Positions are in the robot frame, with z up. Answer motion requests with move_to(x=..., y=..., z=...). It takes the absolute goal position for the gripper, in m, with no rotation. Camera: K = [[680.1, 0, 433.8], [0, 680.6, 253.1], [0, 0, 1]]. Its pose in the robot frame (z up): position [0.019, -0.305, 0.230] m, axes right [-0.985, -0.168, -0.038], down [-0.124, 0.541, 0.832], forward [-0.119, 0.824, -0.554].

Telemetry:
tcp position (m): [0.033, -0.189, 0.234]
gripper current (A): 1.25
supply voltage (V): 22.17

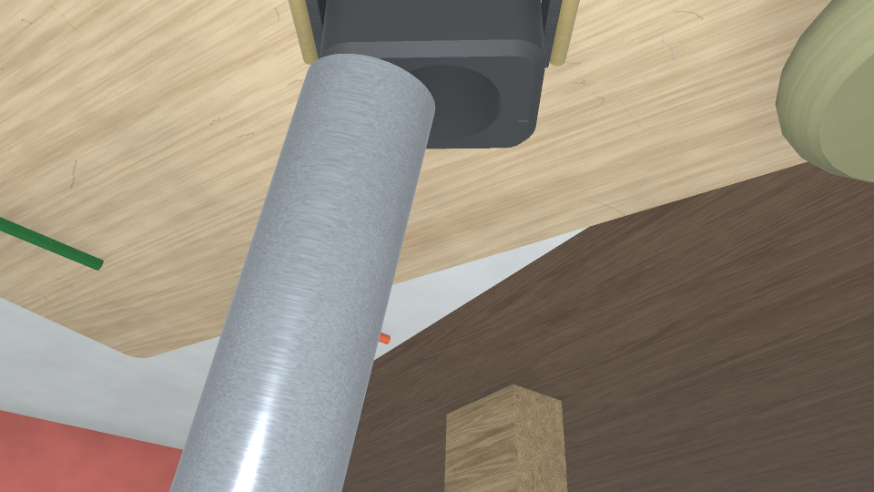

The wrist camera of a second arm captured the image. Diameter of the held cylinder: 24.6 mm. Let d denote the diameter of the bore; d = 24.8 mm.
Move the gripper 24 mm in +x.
move_to(x=0.057, y=-0.189, z=0.234)
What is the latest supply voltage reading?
22.17 V
